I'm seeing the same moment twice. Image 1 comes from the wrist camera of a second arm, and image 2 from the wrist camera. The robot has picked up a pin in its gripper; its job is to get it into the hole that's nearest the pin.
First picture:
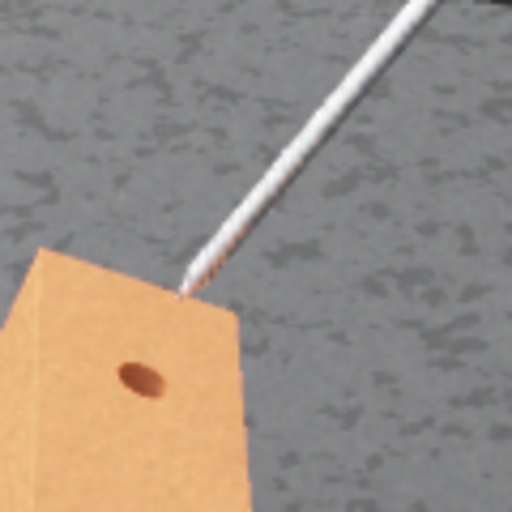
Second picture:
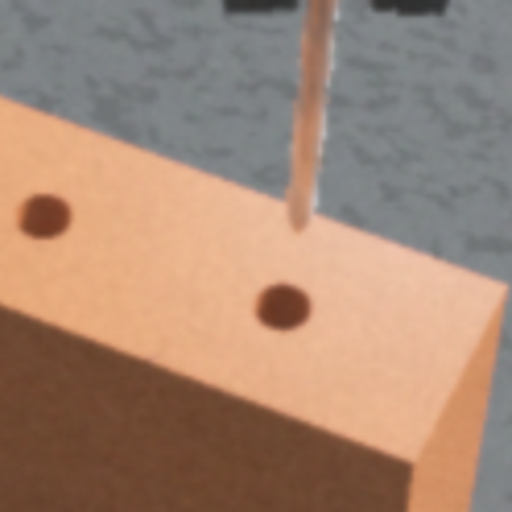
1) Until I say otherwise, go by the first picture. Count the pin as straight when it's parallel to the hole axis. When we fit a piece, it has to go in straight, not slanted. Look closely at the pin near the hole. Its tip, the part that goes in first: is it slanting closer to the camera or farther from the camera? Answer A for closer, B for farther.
A
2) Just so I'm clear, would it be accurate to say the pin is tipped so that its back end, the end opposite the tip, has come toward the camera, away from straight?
No
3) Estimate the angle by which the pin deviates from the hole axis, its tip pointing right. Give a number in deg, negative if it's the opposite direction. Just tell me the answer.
-13
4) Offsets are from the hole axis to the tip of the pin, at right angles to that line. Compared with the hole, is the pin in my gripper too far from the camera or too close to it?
It's too far from the camera.
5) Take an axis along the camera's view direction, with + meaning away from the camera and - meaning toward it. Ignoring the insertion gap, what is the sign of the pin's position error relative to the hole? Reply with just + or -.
+
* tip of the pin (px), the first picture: [177, 300]
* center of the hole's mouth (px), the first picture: [143, 380]
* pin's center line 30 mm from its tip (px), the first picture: [414, 17]
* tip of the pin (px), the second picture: [297, 233]
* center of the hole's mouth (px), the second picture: [282, 307]
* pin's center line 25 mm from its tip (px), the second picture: [318, 41]
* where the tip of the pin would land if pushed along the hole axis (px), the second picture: [293, 309]
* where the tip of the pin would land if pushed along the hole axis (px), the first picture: [141, 373]
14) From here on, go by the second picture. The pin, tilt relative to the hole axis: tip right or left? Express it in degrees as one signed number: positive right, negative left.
-1
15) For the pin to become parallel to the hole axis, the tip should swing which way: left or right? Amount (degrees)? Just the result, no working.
right, 1°
